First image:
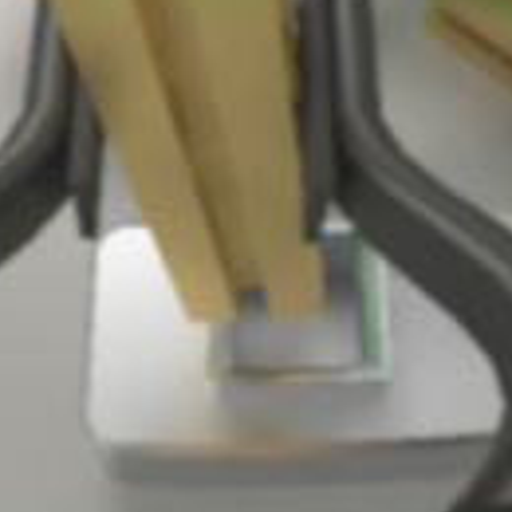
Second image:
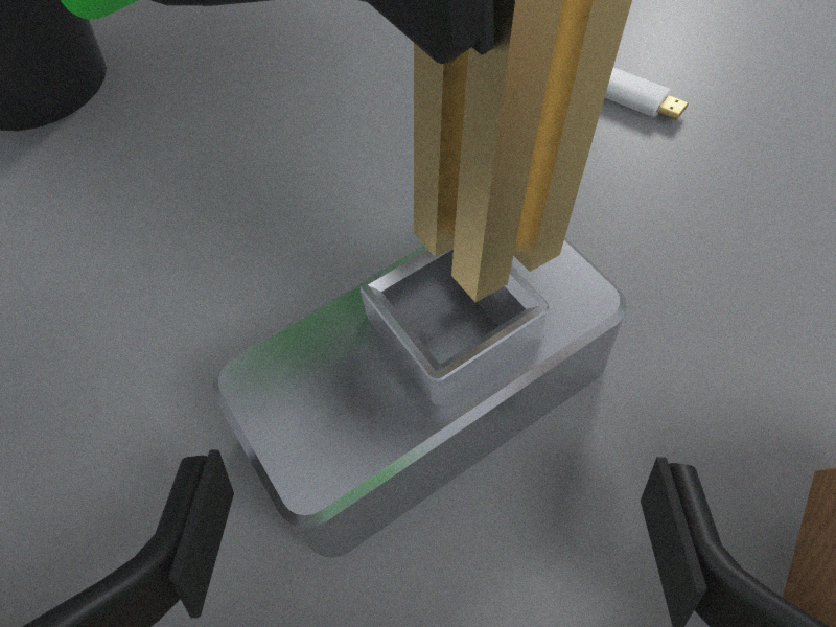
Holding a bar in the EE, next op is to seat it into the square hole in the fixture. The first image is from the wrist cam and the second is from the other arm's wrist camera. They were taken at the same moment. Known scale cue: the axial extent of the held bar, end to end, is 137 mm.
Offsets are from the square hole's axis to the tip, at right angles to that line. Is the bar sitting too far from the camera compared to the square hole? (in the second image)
Yes
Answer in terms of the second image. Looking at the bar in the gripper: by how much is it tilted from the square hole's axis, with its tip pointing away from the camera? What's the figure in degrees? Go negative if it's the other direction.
-3
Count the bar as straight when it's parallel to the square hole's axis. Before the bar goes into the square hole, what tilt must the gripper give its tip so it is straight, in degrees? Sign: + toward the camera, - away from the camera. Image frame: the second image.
-3°
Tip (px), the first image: (255, 260)
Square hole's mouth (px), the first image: (299, 301)
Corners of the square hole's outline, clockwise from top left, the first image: (232, 243), (363, 239), (370, 360), (231, 364)
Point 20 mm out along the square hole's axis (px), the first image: (302, 255)
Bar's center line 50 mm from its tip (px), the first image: (212, 99)
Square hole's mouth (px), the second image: (452, 295)
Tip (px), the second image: (485, 243)
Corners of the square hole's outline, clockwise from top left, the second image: (380, 286), (463, 237), (526, 304), (439, 359)
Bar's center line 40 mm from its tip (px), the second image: (511, 58)
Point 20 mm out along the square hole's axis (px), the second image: (449, 234)
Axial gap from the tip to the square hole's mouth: 13.7 mm
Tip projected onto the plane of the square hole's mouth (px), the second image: (484, 284)
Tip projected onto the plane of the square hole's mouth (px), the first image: (256, 291)
